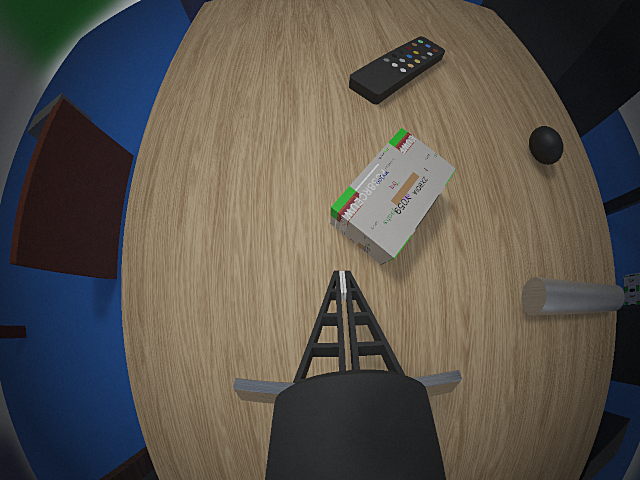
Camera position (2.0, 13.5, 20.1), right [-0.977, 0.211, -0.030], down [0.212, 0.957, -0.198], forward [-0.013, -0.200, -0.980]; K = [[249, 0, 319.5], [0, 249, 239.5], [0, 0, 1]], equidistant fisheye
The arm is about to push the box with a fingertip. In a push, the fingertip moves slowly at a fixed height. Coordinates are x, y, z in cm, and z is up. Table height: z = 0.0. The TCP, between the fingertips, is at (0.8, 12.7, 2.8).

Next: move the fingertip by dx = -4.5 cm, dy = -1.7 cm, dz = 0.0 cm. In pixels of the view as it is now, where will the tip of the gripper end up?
(396, 237)

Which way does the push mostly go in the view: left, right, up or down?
right

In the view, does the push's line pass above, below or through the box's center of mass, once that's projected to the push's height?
Below it

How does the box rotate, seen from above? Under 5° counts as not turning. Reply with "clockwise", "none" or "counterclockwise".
counterclockwise
